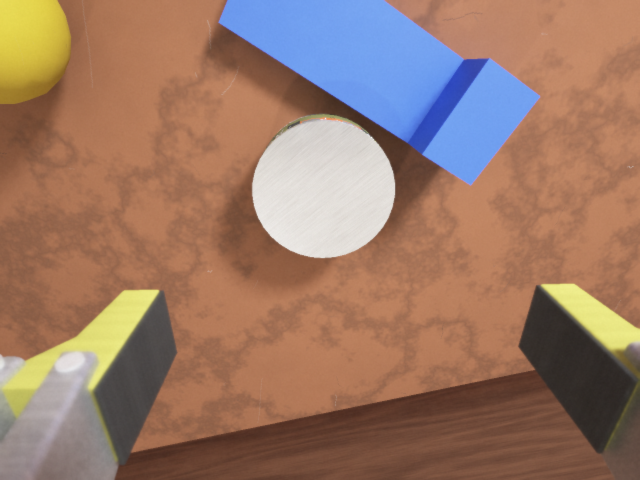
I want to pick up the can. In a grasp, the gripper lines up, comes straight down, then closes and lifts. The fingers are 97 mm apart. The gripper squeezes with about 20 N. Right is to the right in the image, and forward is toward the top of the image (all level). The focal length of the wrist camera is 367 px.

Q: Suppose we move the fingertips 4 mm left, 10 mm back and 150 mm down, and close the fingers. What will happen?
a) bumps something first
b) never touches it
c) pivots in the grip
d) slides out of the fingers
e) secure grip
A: e

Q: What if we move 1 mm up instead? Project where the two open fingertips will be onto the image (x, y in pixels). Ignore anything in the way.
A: [170, 324] and [528, 319]

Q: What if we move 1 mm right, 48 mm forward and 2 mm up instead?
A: [134, 145] and [590, 142]

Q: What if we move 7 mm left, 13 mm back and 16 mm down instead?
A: [172, 323] and [469, 318]

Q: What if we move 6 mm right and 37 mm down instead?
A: [223, 257] and [489, 254]

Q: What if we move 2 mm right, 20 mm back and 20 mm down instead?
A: [206, 331] and [486, 326]

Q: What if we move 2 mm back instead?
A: [172, 330] and [525, 324]

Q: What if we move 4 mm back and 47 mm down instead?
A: [214, 254] and [460, 251]

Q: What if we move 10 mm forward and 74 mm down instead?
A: [224, 197] and [444, 195]
